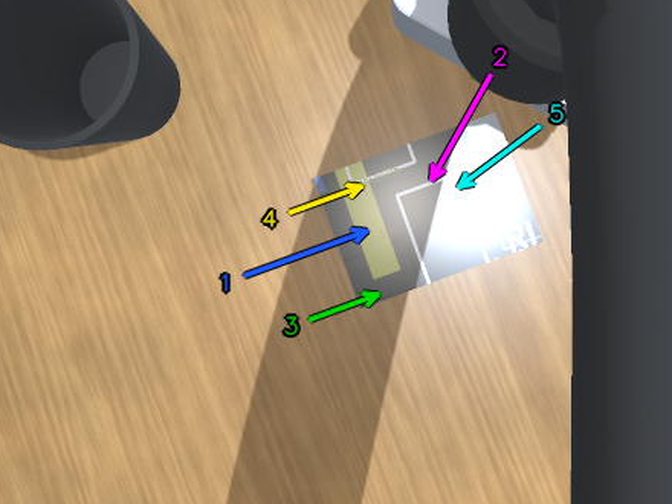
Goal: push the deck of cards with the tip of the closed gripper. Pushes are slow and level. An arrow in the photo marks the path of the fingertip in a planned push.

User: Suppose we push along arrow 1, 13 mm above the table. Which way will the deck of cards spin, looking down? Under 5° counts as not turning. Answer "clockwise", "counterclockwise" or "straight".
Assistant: straight

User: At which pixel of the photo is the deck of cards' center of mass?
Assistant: (427, 209)

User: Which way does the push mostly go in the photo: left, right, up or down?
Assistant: right

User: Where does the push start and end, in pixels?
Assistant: From (245, 275) to (366, 231)
